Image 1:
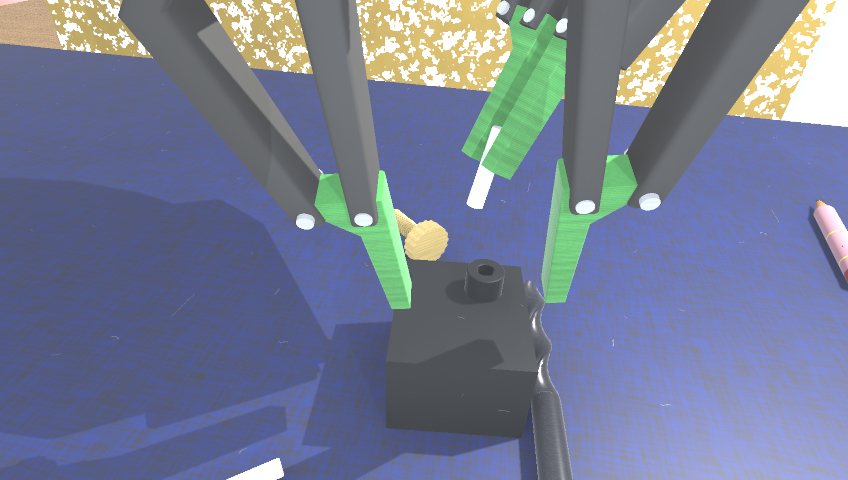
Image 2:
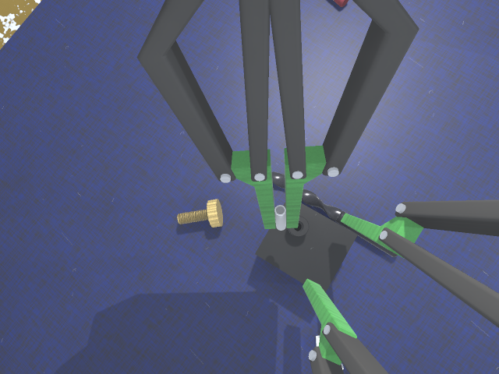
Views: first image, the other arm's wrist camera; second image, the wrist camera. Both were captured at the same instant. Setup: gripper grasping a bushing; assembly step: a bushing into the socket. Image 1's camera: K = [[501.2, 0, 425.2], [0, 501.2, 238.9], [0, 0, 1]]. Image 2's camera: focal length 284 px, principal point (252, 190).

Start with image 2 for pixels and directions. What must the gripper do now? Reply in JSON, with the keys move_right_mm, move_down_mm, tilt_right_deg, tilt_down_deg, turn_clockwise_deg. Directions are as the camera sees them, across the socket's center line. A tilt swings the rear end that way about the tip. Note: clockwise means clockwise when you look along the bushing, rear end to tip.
{"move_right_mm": 12.4, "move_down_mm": 0.0, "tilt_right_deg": 0, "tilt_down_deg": 15, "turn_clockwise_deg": 0}
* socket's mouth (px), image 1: (485, 269)
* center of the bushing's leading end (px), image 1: (474, 205)
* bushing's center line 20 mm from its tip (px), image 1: (491, 156)
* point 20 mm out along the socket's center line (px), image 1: (491, 226)
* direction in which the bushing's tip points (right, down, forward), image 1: [-0.27, 0.86, 0.44]
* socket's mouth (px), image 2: (298, 226)
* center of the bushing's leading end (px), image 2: (281, 225)
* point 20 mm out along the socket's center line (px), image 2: (300, 225)
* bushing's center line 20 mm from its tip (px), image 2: (280, 216)
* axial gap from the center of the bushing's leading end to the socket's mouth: 22.4 mm
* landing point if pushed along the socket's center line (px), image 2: (281, 226)
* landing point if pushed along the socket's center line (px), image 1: (469, 252)
